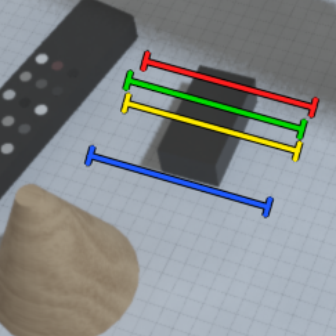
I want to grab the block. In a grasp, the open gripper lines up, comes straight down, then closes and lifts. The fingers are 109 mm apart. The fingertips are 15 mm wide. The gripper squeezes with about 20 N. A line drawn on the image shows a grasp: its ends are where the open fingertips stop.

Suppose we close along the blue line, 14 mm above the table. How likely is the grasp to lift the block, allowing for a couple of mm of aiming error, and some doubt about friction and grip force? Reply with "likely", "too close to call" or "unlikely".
unlikely
